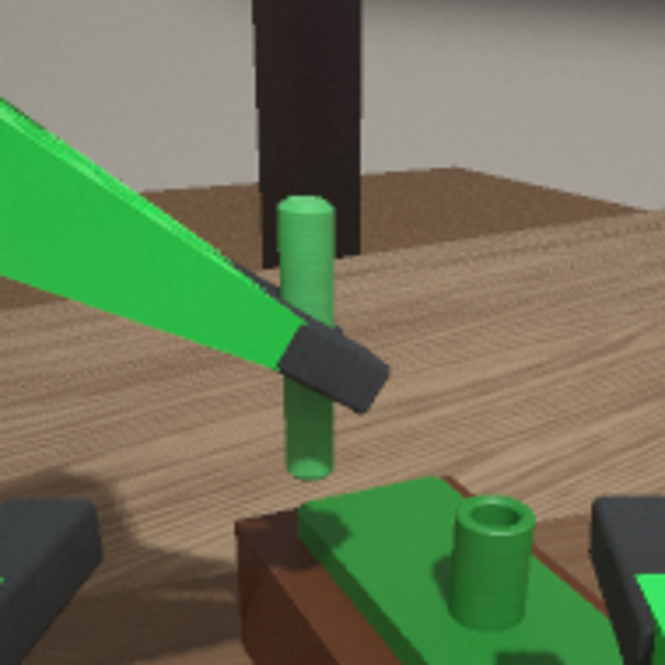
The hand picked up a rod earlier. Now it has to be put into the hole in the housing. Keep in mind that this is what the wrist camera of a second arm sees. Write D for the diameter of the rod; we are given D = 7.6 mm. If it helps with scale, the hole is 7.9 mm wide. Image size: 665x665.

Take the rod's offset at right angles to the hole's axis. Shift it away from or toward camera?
Toward
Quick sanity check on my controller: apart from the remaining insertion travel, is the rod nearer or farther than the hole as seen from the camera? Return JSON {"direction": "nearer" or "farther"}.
{"direction": "farther"}
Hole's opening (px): [495, 512]
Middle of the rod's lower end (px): [310, 474]
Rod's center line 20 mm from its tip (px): [308, 353]
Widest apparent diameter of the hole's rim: 50 px
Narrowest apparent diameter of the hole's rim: 24 px
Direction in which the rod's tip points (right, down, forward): [-0.07, 0.88, 0.46]
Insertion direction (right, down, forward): [-0.07, 0.87, 0.48]
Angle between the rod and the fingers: 57 degrees
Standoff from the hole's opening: 3 mm
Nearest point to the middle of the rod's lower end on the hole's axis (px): [497, 495]
